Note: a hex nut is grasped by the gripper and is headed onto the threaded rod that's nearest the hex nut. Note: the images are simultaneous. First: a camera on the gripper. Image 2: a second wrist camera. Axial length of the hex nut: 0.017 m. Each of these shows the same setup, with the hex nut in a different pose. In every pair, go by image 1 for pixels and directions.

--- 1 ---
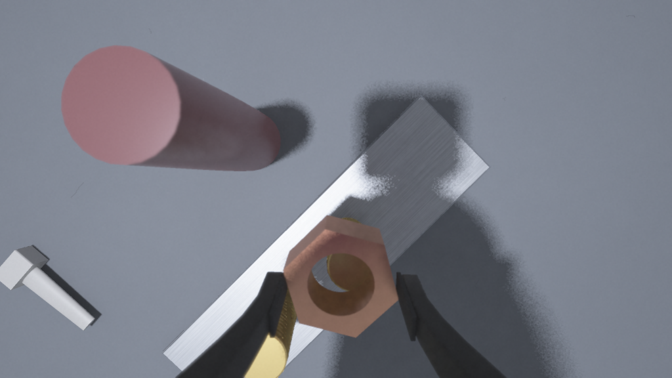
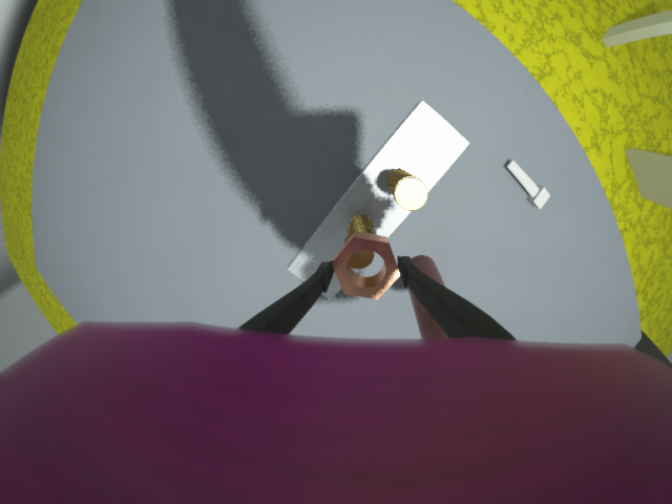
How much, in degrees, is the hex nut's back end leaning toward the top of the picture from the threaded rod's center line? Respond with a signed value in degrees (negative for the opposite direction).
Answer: -8
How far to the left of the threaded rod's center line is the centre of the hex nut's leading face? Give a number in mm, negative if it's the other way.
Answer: +5.0
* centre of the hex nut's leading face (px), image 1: (340, 264)
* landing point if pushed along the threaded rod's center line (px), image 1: (340, 261)
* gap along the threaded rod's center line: 4.1 mm

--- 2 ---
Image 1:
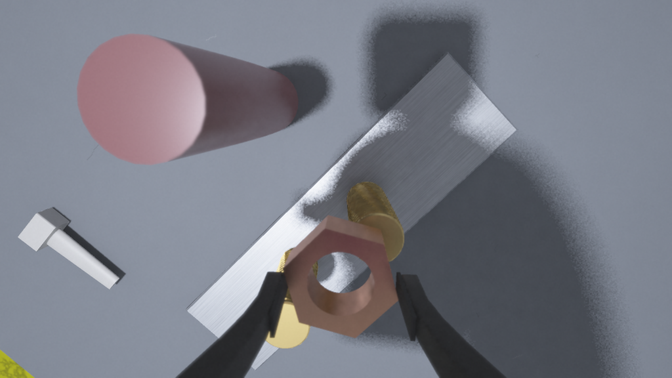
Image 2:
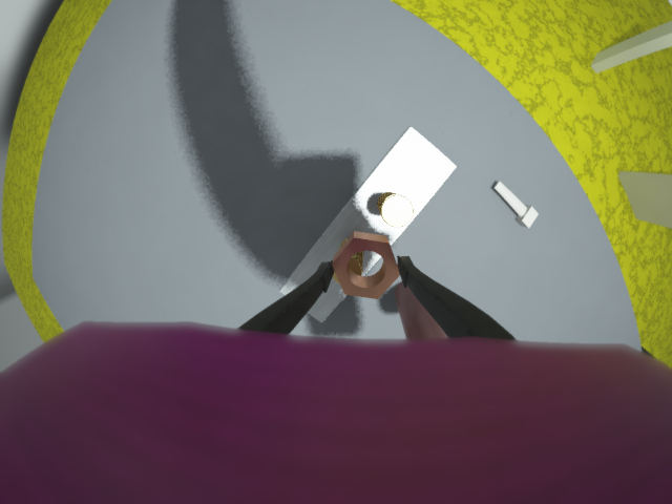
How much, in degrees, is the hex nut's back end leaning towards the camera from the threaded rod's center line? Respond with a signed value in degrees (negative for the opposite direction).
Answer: +2
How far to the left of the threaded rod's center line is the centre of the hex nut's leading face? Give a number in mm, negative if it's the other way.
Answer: +13.6
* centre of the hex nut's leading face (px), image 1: (342, 264)
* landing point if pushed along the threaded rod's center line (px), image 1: (341, 260)
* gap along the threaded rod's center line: 4.3 mm

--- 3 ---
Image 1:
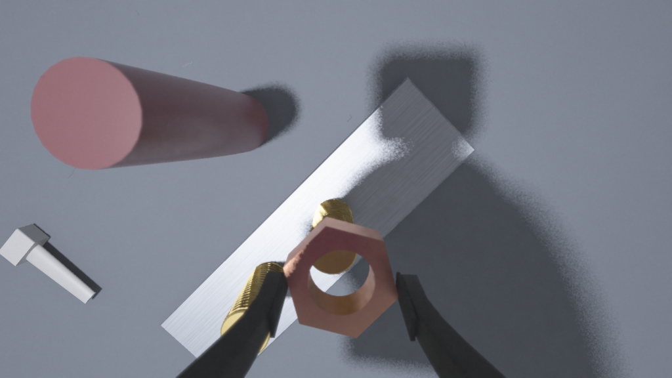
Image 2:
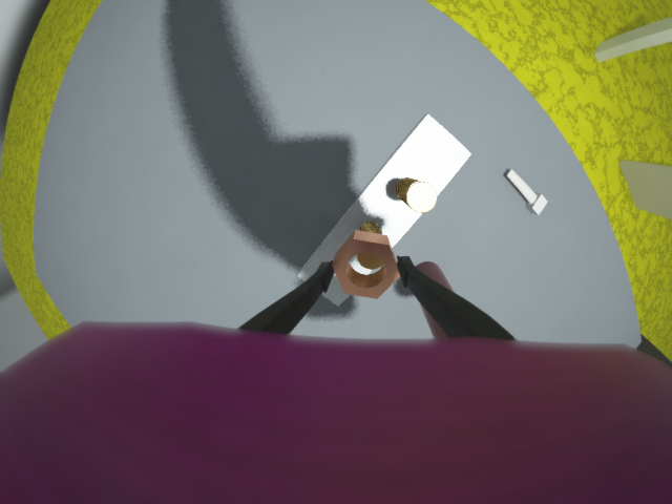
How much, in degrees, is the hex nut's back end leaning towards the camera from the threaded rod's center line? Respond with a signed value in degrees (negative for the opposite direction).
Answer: +2
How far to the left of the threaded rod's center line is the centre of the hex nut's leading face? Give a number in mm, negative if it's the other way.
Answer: -2.9
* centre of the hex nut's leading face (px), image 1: (339, 267)
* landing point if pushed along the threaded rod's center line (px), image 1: (339, 257)
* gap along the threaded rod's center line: 11.4 mm

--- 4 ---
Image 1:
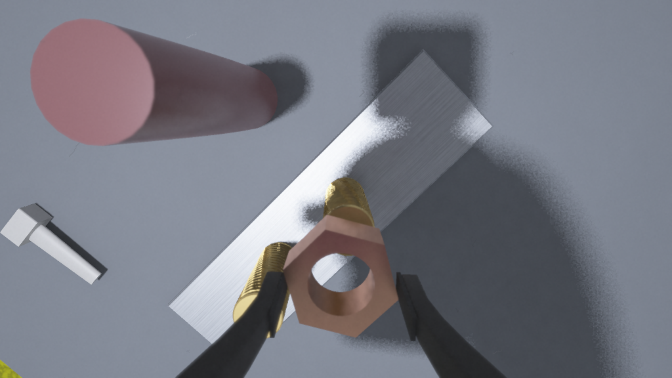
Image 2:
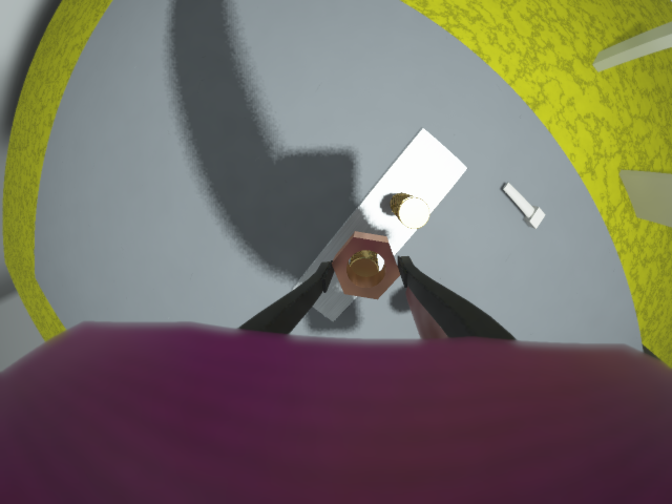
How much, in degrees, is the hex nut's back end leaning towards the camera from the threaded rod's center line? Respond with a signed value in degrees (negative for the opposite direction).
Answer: -1
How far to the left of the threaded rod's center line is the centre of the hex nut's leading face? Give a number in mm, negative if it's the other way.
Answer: +3.3
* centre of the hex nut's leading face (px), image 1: (340, 264)
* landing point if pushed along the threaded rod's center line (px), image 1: (340, 257)
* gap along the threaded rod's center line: 7.1 mm

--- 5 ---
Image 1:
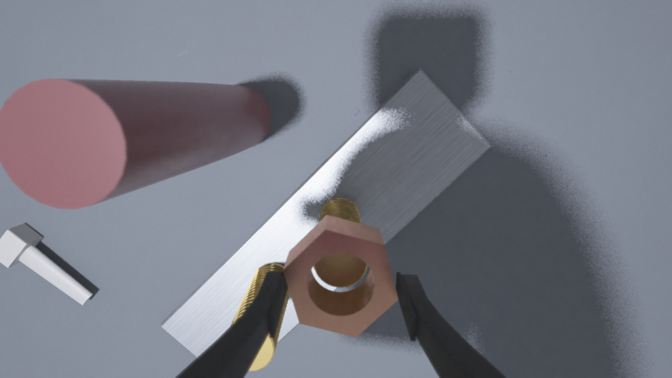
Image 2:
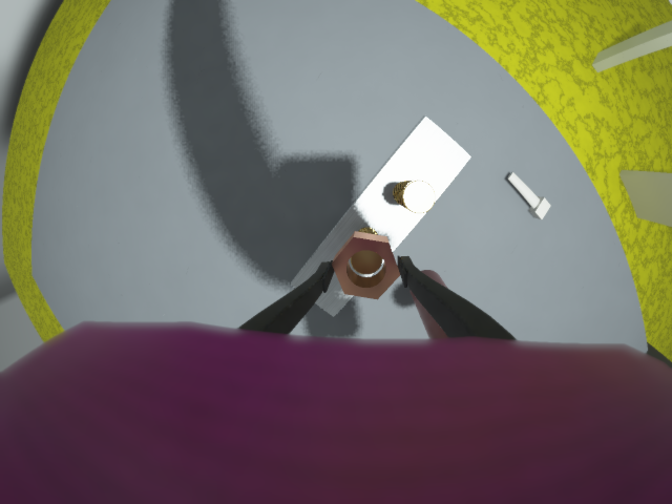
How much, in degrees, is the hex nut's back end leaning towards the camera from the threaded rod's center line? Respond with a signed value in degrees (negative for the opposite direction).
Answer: 0
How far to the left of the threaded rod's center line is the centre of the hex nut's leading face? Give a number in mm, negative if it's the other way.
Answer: 0.0
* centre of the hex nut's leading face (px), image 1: (340, 264)
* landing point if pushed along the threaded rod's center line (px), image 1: (340, 262)
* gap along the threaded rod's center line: 1.1 mm

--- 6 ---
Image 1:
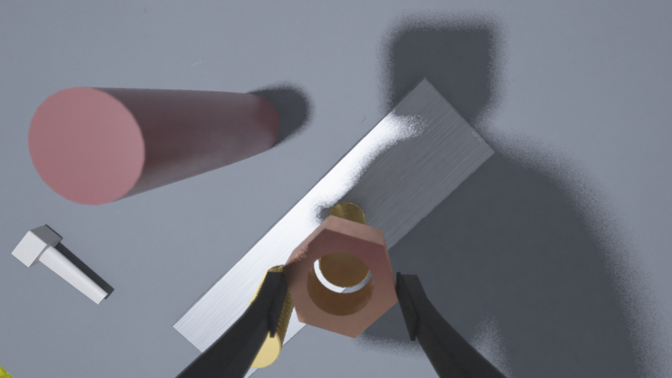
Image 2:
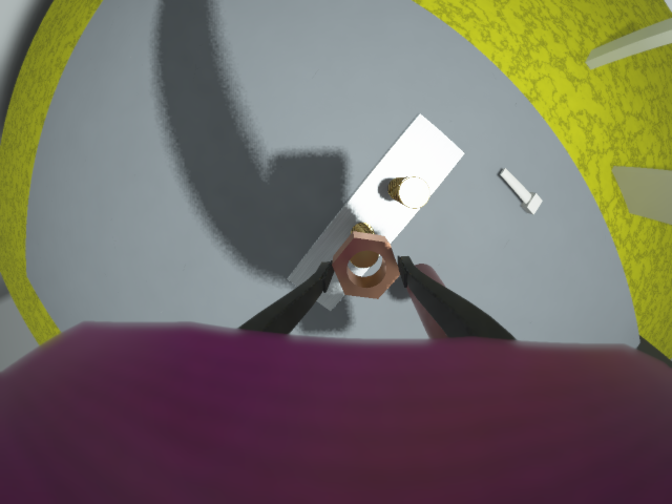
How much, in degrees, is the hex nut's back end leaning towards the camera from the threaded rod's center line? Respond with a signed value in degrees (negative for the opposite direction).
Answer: 0
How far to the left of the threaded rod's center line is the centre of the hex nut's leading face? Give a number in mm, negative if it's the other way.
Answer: +0.4
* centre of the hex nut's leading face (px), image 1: (343, 264)
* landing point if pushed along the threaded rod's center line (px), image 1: (344, 258)
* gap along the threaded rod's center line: 6.3 mm
